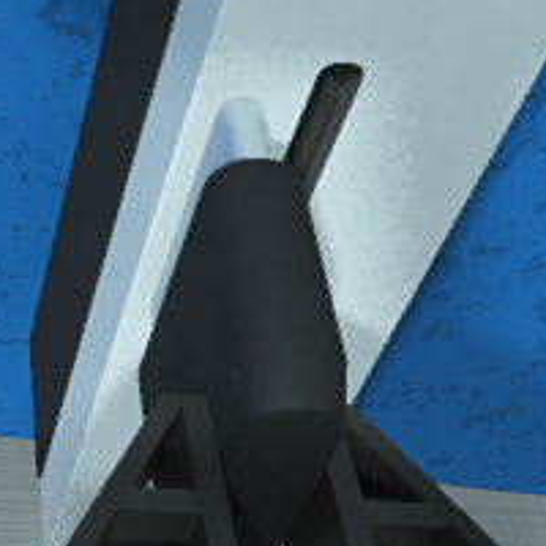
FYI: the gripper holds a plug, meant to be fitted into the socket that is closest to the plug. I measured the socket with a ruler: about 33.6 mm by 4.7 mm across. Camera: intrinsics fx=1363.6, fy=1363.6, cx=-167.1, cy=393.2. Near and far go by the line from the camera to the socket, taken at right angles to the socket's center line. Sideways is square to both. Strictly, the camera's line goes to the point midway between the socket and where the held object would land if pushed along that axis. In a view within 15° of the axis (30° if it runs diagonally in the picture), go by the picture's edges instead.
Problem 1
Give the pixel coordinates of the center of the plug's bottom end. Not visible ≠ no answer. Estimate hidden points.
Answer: (200, 217)

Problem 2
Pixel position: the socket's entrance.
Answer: (294, 186)

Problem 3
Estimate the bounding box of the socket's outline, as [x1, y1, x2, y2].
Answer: [236, 64, 360, 288]

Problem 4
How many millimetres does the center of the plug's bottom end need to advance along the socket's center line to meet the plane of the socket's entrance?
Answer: 2.1 mm

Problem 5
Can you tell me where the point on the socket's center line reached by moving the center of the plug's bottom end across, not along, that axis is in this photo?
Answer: (297, 199)

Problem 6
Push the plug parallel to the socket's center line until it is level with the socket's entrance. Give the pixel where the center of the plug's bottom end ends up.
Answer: (198, 204)

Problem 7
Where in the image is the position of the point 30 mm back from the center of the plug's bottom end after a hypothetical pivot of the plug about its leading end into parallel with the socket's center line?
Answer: (237, 436)

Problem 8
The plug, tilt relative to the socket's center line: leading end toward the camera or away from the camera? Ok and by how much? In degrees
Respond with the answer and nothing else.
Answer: toward, 0.2°

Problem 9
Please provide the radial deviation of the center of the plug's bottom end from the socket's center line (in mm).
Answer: 10.2 mm
